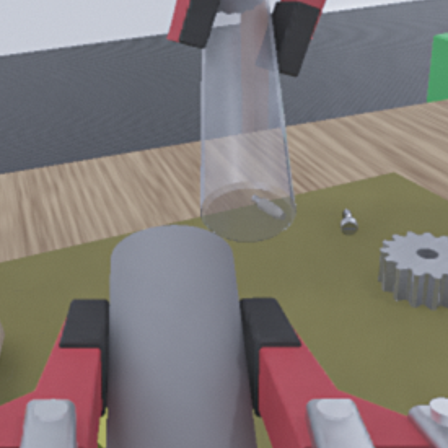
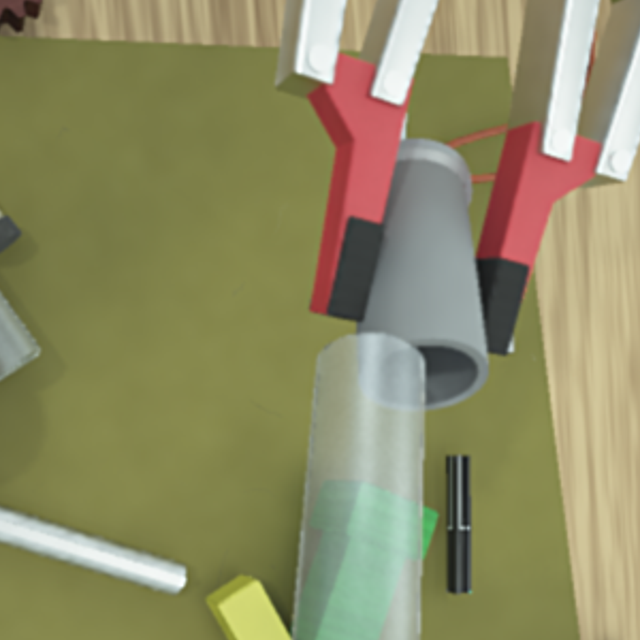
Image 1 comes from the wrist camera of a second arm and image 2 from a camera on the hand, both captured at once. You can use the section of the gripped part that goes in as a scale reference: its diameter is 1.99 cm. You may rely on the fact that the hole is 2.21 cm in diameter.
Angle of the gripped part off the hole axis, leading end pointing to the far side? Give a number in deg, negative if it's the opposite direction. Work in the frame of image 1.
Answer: -3
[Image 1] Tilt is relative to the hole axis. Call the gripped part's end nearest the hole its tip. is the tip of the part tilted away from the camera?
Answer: no
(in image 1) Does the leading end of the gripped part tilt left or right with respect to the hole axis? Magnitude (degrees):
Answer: 4 degrees left
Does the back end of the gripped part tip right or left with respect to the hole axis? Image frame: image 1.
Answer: Right
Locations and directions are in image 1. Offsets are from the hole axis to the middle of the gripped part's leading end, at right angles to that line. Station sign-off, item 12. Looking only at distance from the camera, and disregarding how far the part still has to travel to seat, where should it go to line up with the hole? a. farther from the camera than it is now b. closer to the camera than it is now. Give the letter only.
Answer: a
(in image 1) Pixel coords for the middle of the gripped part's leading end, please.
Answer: [247, 216]
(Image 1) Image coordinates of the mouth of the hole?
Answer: [171, 261]
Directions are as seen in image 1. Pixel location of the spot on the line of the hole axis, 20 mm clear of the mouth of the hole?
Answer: [168, 189]
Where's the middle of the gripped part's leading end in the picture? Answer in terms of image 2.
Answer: [370, 362]
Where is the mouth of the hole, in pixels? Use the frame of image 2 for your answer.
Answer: [423, 377]
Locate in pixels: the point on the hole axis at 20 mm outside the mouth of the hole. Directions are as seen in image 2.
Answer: [430, 464]
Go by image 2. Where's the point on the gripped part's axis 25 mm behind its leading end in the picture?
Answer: [363, 483]
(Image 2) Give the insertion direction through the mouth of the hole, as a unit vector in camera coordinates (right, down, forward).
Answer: [-0.01, -0.89, 0.45]
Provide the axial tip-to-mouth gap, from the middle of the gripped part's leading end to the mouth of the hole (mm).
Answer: 5
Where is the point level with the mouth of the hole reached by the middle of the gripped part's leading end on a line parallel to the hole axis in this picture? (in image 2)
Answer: [369, 337]
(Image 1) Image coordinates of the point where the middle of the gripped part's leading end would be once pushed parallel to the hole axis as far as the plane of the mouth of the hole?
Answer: [251, 238]
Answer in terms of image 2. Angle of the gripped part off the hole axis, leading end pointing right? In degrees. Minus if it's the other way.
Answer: 5
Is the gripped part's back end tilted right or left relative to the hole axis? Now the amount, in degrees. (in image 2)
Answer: 5 degrees left
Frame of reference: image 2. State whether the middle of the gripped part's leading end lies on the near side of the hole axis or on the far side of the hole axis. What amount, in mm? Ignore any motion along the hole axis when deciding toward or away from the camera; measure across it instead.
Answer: 15 mm to the near side
